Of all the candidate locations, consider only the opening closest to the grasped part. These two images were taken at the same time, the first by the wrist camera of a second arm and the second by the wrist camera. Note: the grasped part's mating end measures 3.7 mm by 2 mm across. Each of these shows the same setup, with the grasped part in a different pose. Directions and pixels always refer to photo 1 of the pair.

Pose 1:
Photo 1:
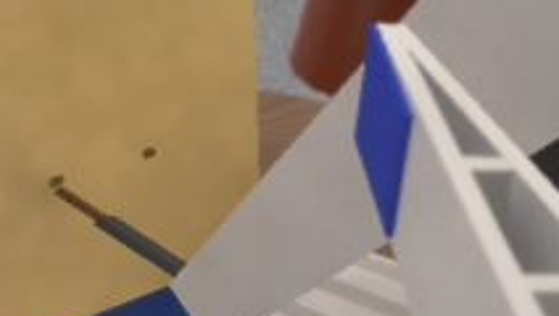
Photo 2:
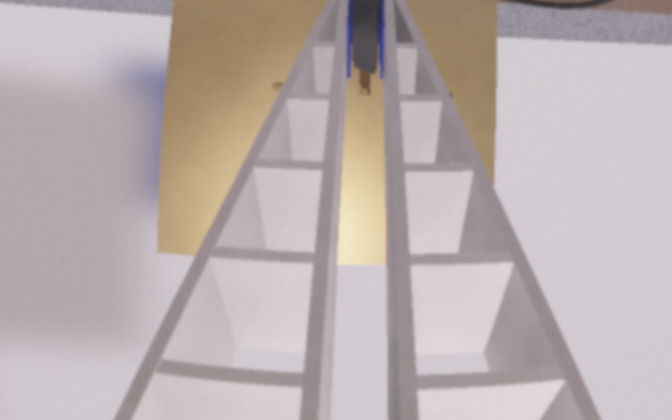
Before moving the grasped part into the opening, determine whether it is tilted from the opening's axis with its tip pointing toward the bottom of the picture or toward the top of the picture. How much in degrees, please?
up, 13 degrees

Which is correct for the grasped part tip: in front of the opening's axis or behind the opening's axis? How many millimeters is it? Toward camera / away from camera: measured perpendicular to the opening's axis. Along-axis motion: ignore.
behind, 1.1 mm

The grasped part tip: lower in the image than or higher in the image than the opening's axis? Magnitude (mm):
lower, 1.7 mm
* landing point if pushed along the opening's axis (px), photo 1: [57, 190]
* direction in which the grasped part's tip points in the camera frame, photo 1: [-0.72, -0.42, 0.55]

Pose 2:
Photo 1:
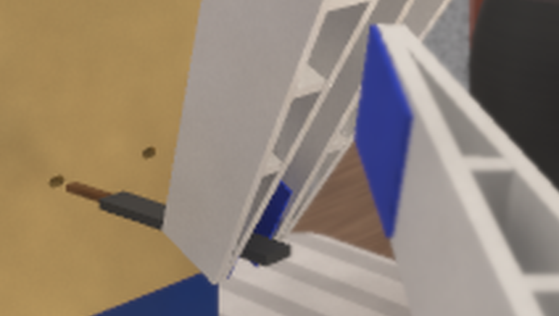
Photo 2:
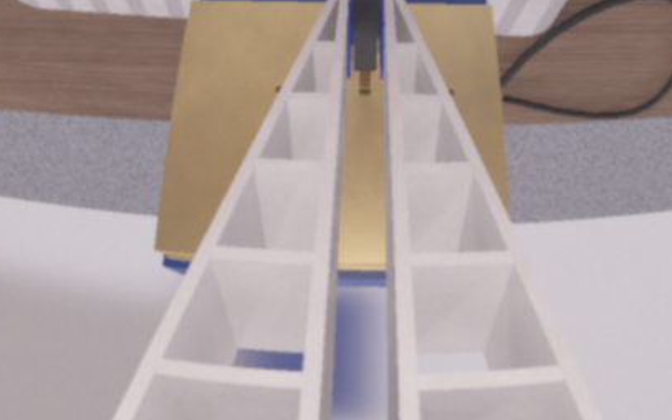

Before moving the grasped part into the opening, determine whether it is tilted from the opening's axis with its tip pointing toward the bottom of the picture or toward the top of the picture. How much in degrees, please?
0 degrees

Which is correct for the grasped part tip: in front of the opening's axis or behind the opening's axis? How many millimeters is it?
0.0 mm

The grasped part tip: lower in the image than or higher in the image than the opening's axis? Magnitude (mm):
0.0 mm
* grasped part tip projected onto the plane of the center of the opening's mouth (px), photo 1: [56, 181]
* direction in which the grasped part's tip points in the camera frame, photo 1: [-0.63, -0.13, 0.77]

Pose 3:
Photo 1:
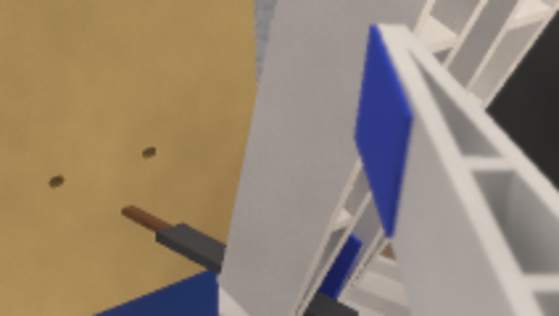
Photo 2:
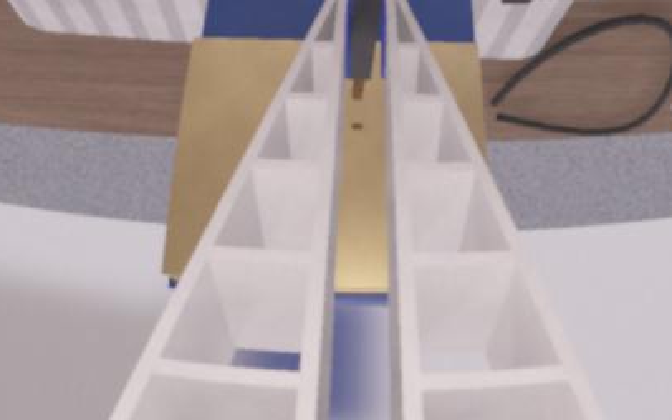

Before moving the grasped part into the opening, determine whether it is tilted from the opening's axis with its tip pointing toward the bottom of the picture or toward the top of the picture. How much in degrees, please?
up, 6 degrees

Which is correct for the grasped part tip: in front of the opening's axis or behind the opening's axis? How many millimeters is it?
behind, 0.5 mm

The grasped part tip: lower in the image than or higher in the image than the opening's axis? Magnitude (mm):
lower, 0.9 mm
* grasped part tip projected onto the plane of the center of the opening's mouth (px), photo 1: [57, 186]
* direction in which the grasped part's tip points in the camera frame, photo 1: [-0.59, -0.23, 0.77]

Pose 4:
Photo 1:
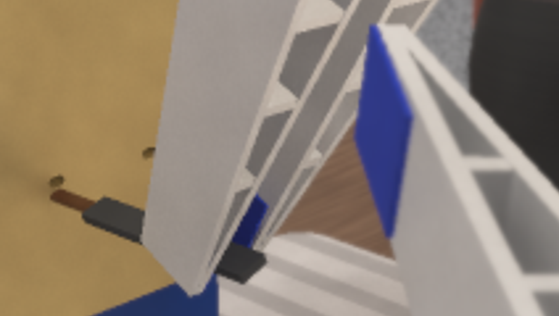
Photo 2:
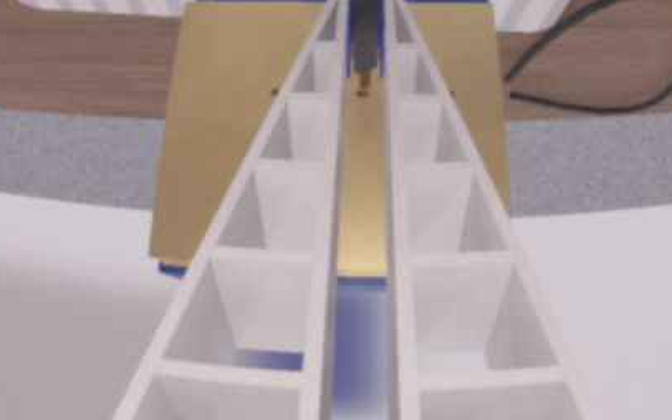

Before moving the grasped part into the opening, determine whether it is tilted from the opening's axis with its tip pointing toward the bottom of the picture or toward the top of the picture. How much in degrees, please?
up, 1 degree

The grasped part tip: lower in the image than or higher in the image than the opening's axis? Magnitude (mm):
lower, 2.7 mm
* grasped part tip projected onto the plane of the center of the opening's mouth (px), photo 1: [54, 194]
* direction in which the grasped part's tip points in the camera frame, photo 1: [-0.62, -0.15, 0.77]
